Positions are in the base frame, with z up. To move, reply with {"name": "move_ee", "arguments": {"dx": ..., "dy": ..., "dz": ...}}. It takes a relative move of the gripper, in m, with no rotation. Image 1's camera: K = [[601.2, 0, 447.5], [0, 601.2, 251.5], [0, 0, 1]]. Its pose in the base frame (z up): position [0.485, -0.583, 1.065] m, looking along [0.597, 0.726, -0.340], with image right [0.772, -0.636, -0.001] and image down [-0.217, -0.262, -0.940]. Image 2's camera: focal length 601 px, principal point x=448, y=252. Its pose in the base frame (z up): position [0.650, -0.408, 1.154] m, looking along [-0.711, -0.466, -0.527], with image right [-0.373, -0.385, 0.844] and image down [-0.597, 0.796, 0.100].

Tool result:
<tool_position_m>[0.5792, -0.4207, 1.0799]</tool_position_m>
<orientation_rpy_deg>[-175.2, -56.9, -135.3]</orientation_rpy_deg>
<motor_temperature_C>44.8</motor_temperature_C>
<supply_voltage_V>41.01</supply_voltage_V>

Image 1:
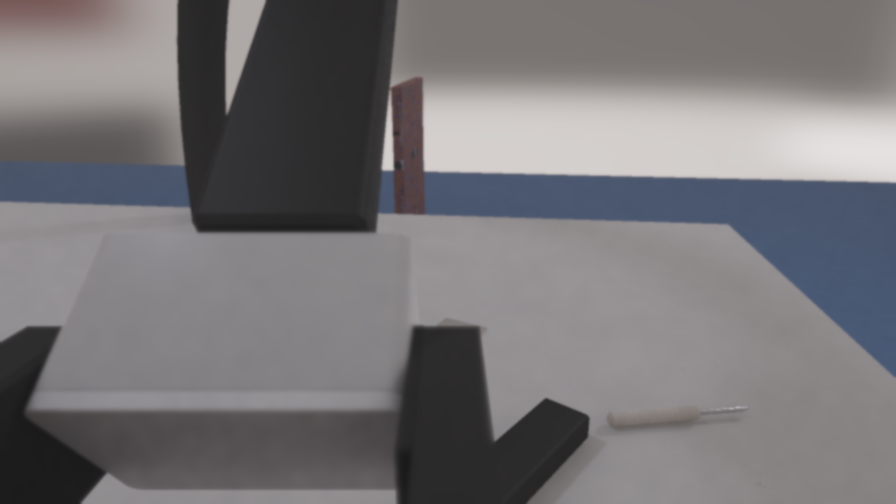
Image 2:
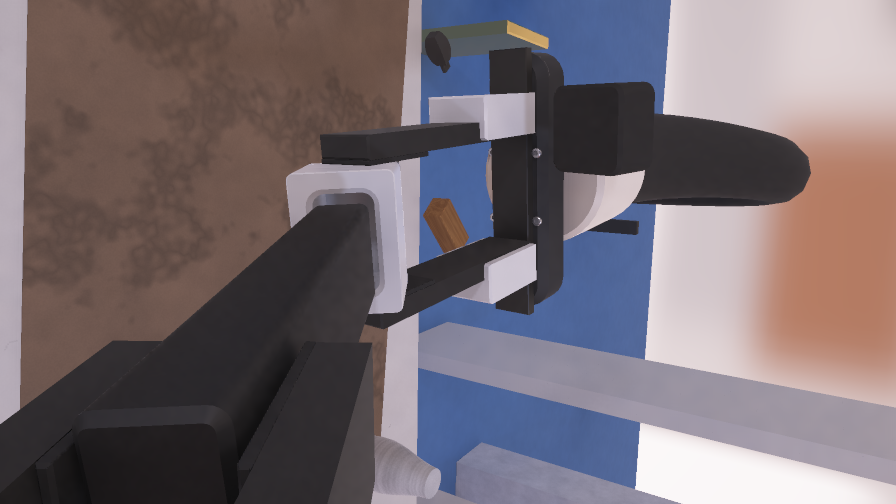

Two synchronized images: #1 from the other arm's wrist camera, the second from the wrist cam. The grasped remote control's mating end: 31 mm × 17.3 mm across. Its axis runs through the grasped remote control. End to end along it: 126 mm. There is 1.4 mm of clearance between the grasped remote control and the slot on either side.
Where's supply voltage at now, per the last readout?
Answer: 41.01 V
